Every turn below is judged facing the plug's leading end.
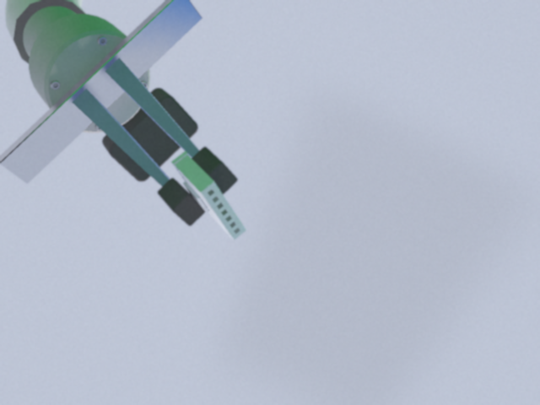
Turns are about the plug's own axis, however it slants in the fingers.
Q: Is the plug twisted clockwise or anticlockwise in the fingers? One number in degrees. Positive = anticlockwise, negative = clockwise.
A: -8
